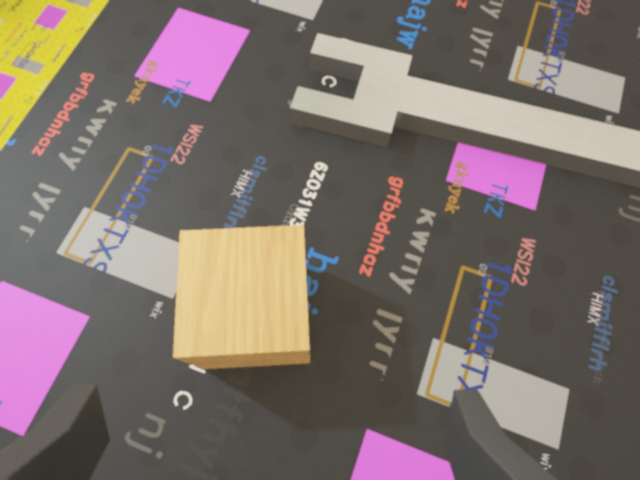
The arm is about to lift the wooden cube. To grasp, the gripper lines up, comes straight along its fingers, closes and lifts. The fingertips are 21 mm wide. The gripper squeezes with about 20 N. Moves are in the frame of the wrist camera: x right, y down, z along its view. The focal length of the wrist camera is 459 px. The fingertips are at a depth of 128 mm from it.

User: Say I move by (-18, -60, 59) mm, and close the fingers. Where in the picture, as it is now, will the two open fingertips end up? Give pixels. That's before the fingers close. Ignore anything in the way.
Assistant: (127, 210) and (363, 214)

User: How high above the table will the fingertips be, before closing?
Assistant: 50 mm

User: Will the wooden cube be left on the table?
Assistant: No.
